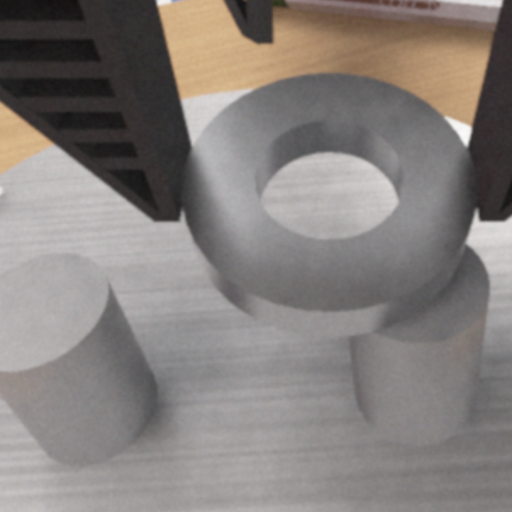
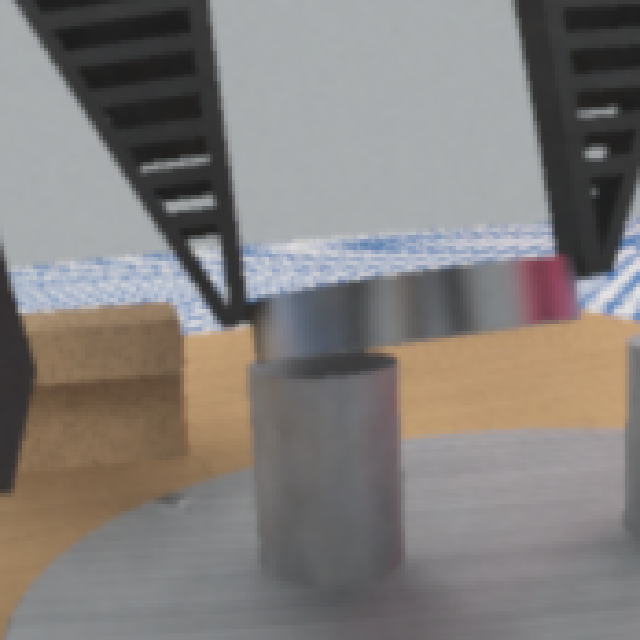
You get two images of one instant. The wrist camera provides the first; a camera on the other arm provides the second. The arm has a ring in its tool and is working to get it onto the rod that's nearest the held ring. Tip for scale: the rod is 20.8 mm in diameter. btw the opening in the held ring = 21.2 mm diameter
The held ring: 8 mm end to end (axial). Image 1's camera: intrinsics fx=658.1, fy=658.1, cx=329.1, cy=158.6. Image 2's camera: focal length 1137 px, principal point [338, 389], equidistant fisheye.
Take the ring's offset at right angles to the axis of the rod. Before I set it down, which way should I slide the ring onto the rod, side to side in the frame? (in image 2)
Left

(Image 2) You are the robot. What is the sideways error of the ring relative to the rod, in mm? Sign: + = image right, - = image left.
+12.9 mm

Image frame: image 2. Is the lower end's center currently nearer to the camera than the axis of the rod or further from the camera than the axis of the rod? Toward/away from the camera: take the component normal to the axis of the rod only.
nearer

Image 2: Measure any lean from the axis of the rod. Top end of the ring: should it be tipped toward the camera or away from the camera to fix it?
toward

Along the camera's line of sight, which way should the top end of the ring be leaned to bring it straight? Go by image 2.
Toward the camera

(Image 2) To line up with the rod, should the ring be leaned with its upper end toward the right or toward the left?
Its upper end should be leaned toward the right.

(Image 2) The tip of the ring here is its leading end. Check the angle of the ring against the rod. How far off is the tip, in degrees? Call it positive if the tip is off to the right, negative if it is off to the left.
+6°
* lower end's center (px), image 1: [329, 206]
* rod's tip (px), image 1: [415, 280]
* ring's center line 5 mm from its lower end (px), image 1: [329, 187]
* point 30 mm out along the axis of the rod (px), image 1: [416, 112]
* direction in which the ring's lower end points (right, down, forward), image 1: [0.00, 0.62, 0.78]
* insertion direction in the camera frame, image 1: [0.08, 0.75, 0.66]
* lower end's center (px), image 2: [419, 341]
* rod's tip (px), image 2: [322, 363]
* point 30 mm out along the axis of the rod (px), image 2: [312, 143]
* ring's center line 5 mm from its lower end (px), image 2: [413, 302]
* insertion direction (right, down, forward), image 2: [0.05, 0.98, 0.21]
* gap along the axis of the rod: 4.2 mm
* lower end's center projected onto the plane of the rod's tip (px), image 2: [420, 374]
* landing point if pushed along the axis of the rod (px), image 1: [331, 225]
